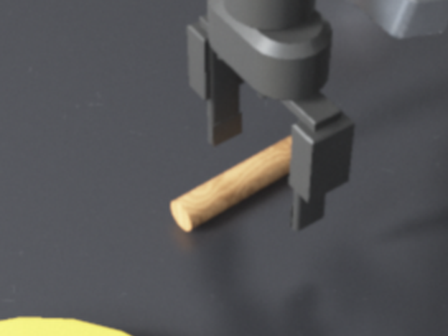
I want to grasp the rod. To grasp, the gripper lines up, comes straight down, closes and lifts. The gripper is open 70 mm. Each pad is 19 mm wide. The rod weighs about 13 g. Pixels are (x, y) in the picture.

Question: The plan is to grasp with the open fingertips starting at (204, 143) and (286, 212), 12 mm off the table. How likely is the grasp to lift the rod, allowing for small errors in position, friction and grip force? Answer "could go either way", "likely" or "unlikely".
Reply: could go either way
